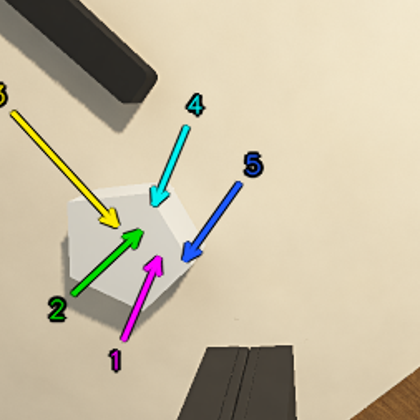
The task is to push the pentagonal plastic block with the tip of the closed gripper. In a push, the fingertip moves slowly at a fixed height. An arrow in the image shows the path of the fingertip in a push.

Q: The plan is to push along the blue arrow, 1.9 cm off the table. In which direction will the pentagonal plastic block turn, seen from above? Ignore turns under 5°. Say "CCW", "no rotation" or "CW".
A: CW
